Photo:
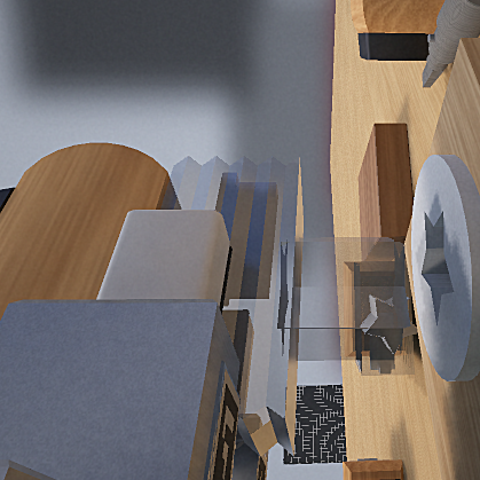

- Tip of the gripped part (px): [399, 292]
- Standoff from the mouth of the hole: 9.0 mm
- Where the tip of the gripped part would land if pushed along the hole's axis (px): [438, 291]
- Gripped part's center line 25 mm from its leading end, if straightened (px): [289, 294]
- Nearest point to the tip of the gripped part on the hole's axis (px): [397, 262]

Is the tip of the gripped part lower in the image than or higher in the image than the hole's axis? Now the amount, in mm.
6.7 mm lower

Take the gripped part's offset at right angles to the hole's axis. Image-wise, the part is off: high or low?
Low

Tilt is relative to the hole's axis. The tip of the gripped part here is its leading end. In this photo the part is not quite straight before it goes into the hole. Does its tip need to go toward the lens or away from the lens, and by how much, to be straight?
Away from the lens, 2°

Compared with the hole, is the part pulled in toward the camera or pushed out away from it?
Pulled in

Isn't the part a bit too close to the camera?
Yes

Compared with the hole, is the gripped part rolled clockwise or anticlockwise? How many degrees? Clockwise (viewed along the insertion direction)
0°

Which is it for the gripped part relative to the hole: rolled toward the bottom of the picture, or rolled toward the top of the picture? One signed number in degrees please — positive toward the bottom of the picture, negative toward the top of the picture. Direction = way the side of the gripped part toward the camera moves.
0

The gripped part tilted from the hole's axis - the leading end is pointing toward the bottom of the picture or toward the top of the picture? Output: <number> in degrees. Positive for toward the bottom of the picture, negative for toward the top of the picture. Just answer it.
1

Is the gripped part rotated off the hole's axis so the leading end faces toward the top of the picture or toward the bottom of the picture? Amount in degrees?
1° down
